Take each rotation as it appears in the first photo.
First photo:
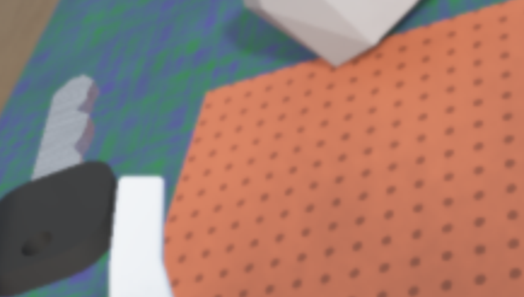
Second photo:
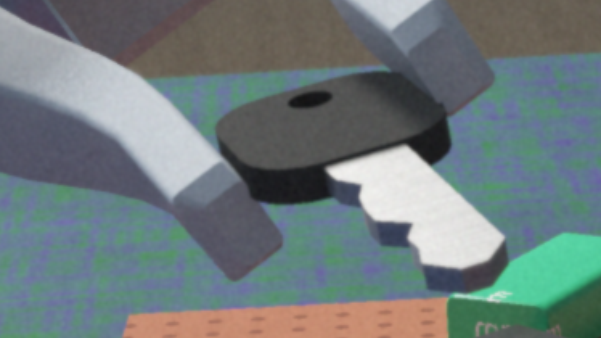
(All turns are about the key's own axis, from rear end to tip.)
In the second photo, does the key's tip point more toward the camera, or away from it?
Toward
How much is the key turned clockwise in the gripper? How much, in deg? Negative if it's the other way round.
-23
